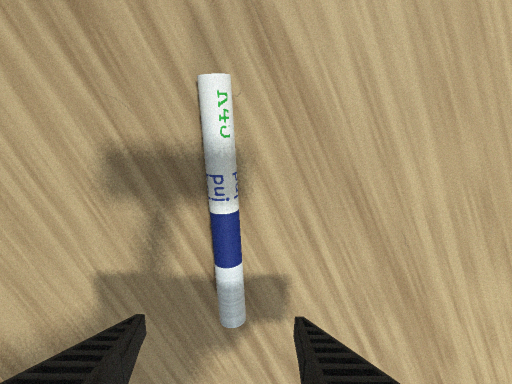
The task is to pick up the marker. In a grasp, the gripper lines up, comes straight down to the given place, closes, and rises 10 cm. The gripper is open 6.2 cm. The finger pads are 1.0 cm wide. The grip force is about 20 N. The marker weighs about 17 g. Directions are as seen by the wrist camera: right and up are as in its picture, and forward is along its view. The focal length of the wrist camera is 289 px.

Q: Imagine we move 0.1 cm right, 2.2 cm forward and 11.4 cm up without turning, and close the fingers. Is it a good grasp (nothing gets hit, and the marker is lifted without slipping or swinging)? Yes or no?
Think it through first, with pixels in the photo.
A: Open fingertips: [165, 72] and [291, 77]
Their height above the table: 0.3 cm
Way in: clear.
The fingers overlap it by 1.3 cm from their tips.
Width at the pads: 1.5 cm
Once gripped, the pads press on it head-on.
Weight: about 17 g
Center of mass: [224, 212], 6.9 cm horizontally from the middle of where it's gripped
The pads can hold that.
Answer: Yes
